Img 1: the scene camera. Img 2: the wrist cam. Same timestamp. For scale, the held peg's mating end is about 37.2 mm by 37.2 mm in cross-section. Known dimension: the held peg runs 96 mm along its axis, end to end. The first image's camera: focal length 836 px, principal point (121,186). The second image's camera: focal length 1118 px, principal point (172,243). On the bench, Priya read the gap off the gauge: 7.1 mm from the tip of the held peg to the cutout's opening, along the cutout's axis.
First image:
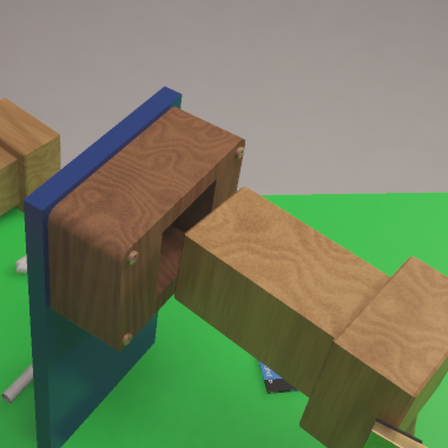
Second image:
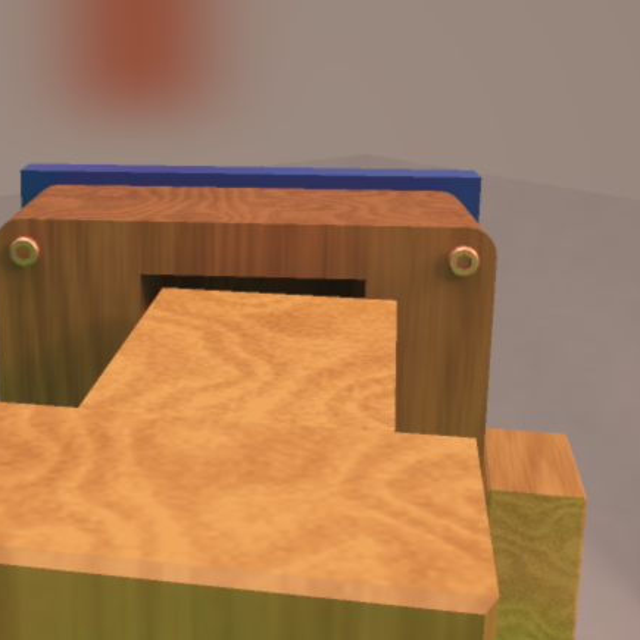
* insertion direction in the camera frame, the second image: [0.09, -0.22, 0.97]
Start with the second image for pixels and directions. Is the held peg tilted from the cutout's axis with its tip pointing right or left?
right
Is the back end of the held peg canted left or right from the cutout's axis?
left
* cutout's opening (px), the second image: (250,383)
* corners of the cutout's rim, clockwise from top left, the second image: (140,274), (366,279), (357,489), (141,480)
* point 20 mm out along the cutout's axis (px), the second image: (246,428)
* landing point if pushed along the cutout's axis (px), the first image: (192,232)
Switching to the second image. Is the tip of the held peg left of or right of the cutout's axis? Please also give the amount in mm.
right, 4.4 mm
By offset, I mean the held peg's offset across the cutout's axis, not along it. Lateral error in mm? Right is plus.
4.4 mm
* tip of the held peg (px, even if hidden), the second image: (276,400)
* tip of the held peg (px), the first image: (207,241)
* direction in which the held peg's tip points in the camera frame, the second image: [0.20, -0.25, 0.95]
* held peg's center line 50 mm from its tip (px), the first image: (313,313)
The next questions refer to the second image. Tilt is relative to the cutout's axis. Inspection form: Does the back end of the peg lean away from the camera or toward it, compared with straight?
The back end leans 2° away from the camera.
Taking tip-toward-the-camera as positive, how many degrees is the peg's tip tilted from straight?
2 degrees
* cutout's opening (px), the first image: (186,238)
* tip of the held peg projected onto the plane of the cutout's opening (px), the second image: (276,385)
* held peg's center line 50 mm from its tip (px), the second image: (231,557)
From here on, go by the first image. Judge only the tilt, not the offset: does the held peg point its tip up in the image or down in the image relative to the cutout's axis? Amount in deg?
up, 6°
